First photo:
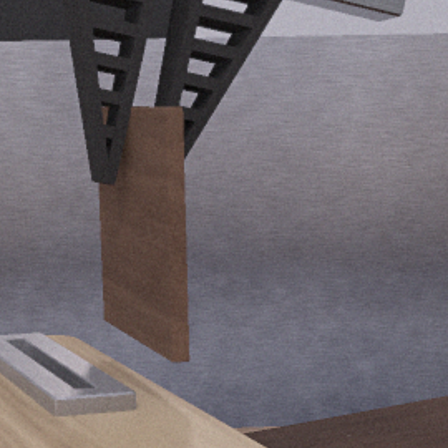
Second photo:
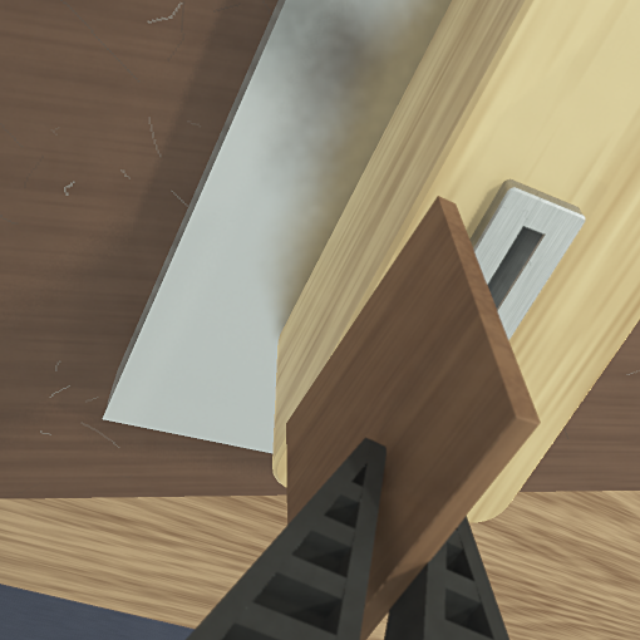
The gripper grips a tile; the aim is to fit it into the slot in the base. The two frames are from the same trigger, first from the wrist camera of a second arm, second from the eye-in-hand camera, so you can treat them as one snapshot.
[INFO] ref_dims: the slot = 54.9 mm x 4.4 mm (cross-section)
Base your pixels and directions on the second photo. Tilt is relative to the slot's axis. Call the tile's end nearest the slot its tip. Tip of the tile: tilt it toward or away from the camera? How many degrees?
Away, 2°

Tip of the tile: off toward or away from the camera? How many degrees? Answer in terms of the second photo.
Toward, 2°

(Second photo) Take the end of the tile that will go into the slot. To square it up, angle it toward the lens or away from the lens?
Away from the lens

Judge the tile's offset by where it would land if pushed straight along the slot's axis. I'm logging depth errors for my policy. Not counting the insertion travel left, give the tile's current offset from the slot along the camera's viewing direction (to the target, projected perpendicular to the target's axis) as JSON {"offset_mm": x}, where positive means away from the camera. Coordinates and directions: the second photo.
{"offset_mm": -14.0}

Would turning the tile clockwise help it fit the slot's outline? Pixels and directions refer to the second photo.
No.

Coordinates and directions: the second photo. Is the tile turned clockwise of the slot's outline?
Yes.

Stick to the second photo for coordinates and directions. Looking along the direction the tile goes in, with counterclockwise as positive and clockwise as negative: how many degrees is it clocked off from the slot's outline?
-4°

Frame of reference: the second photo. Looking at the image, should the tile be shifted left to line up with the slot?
No
